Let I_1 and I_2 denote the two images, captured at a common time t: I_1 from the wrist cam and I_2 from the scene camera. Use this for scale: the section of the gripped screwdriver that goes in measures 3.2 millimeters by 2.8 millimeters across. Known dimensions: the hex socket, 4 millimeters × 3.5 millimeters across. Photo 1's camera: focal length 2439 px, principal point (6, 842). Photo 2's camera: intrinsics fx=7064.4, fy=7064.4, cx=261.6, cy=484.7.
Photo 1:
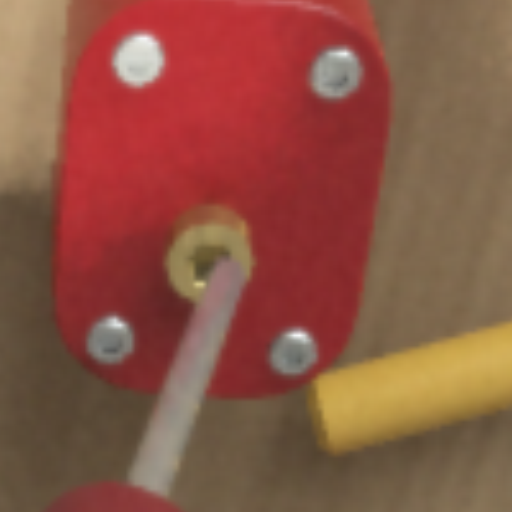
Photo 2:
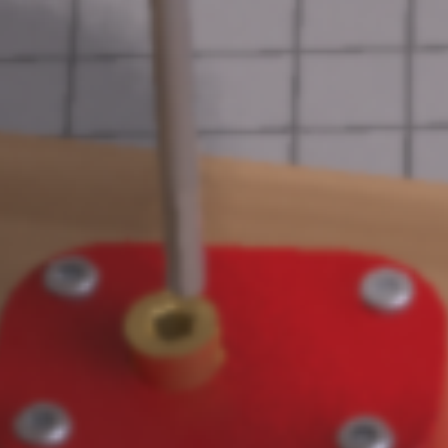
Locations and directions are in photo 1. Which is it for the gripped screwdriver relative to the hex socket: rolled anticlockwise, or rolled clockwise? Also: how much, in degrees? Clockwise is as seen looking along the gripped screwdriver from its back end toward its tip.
Hard to tell from this view: probably between 17° clockwise and 16° anticlockwise. I'd look again from closer, or from another side.

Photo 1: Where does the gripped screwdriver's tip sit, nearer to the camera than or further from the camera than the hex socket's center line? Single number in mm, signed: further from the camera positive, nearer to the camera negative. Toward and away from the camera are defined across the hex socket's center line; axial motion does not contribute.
-1.4

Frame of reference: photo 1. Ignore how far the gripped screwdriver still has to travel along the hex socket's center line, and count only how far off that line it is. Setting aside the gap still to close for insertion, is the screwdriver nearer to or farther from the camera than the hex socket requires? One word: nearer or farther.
nearer

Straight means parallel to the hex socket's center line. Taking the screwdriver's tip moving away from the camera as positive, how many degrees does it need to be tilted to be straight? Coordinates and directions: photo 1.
-2°

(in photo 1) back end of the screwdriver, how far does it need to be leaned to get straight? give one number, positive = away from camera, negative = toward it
+2°

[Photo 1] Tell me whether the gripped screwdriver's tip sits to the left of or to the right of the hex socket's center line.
right

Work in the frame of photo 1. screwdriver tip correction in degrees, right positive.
-12

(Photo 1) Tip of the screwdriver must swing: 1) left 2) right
1
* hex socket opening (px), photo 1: (209, 263)
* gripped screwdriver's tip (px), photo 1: (227, 273)
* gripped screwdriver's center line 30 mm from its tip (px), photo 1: (165, 439)
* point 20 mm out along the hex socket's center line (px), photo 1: (221, 371)
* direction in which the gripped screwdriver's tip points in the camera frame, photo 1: [0.23, -0.59, 0.77]
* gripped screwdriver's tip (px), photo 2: (185, 288)
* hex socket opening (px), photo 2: (171, 323)
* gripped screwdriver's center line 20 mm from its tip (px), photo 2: (173, 71)
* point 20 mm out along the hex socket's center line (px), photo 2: (153, 142)
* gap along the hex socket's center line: 5.2 mm
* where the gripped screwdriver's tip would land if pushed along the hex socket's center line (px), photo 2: (190, 334)
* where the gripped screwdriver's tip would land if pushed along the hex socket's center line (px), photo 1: (224, 246)

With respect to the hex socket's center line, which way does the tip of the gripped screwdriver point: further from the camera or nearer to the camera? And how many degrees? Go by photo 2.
nearer, 12°

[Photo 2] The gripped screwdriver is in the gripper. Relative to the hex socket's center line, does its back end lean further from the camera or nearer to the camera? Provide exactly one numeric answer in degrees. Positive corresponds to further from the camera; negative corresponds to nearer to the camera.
+12
